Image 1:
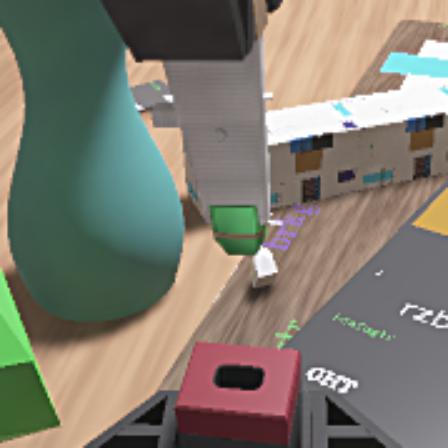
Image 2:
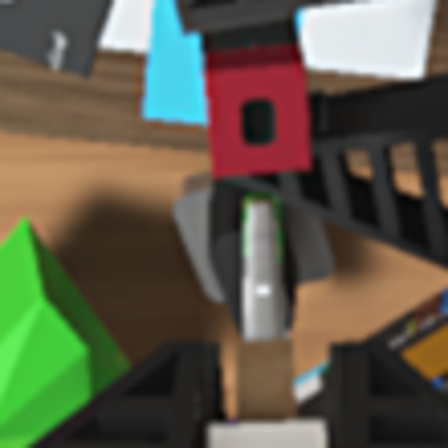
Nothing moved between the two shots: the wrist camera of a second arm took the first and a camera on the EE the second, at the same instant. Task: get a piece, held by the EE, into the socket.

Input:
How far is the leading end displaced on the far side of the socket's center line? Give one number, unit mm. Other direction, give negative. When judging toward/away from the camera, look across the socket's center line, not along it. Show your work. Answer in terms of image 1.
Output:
Image 1: leading end at (243, 249), socket at (238, 377)
Image 2: leading end at (261, 205), socket at (258, 122)
Let g be the gap along the axis, d the offset away from image 1's camera, and s the offset to the right in image 1
s ≈ 2.3 mm
In image 1 it looks 16.9 mm out along the axis: 0.68 g + 0.73 d - 0.01 s = 16.9
In image 2 it looks -1.1 mm across the axis (right is positive): -0.98 d - 0.19 s = -1.1
Solving: g = 24.2 mm, d = 0.7 mm
Final answer: +0.7

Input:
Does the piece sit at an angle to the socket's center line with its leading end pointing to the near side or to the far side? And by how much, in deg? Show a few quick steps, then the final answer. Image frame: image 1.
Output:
If it were straight, the piece would be seen about 51° from end-on
It's seen about 56° from end-on
Its tail end leans 56 - 51 = 5° to the far side, so its leading end points to the near side
Final answer: 5 deg to the near side

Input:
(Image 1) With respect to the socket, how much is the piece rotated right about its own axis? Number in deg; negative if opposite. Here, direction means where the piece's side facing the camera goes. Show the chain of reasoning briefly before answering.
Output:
Across its leading end, its midline runs from (228, 249) to (259, 250)
Matched to the socket, that would run from (227, 249) to (259, 250)
So it's rolled about 1° left
Final answer: -1

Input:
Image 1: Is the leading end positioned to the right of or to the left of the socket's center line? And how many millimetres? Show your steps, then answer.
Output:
Leading end at (243, 249), socket at (238, 377)
Gap along the axis ≈ 24.1 mm
Pushed straight in, it lands at (253, 372)
Its miss has a component of 15.2 px right
Scale that way ≈ 6.56 px/mm
Offset = 15.2 / 6.56 = 2.3 mm
Final answer: 2.3 mm right
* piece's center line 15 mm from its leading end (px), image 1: (228, 152)
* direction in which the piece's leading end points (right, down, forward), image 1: [0.11, 0.79, 0.60]
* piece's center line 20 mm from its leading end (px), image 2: (265, 314)
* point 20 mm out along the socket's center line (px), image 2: (269, 200)
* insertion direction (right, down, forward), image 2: [-0.10, -0.52, 0.85]
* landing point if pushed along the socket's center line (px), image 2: (248, 110)

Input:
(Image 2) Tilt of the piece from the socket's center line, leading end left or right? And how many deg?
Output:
4 deg right

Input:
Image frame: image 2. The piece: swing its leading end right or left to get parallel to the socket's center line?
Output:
left
